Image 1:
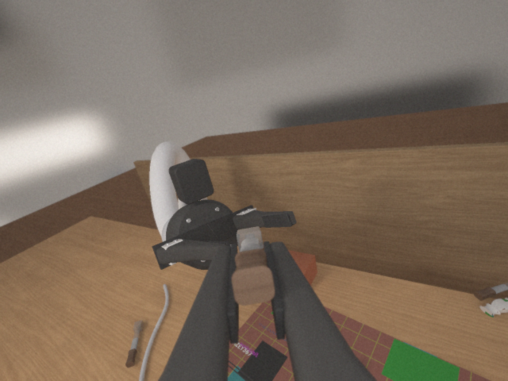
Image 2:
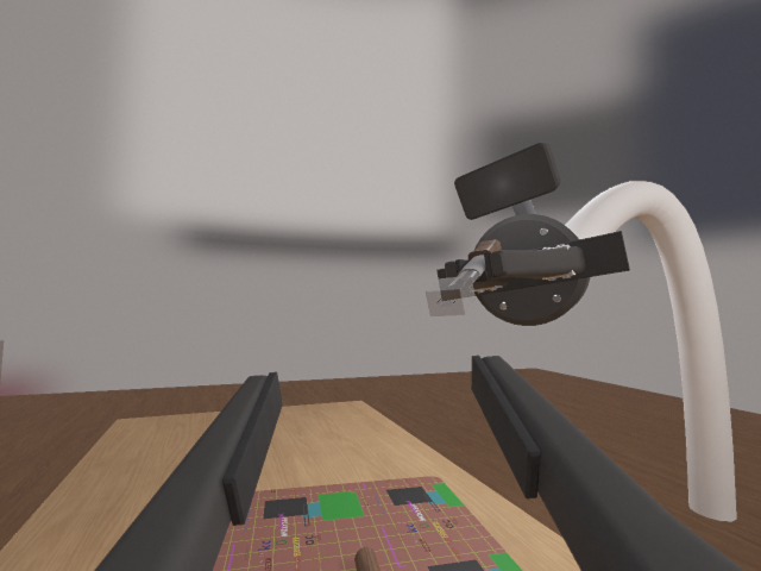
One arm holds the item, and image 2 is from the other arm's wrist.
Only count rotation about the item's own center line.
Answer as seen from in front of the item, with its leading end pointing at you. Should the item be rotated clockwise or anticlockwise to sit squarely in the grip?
anticlockwise

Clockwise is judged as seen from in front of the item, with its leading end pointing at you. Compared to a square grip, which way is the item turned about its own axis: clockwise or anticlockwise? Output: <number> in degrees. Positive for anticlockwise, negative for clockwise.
-5
